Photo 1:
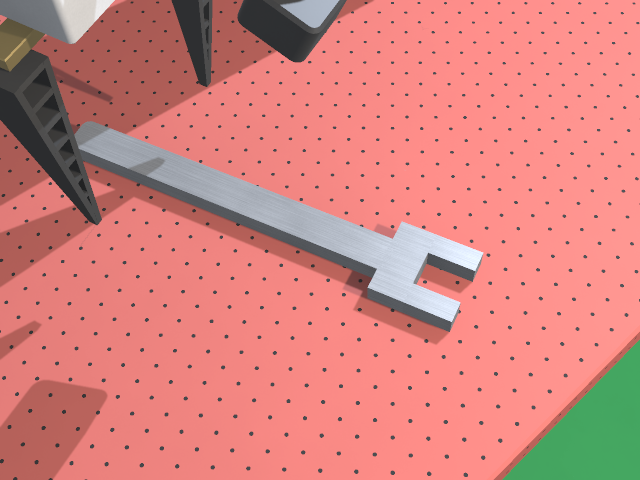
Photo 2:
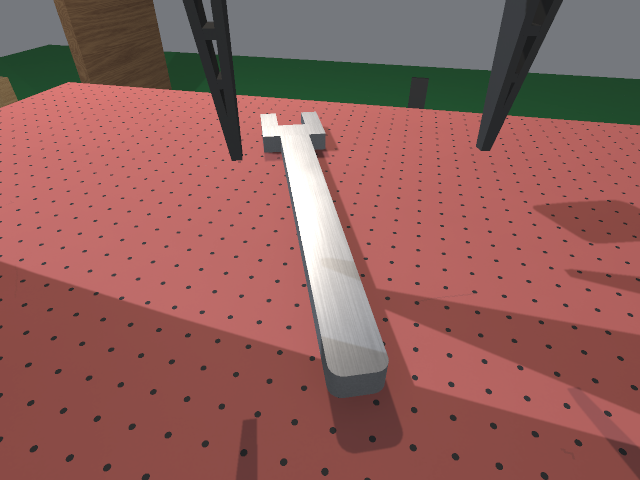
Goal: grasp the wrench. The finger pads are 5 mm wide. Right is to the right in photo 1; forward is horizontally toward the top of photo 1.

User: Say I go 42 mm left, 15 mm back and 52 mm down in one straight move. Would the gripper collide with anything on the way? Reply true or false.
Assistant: true
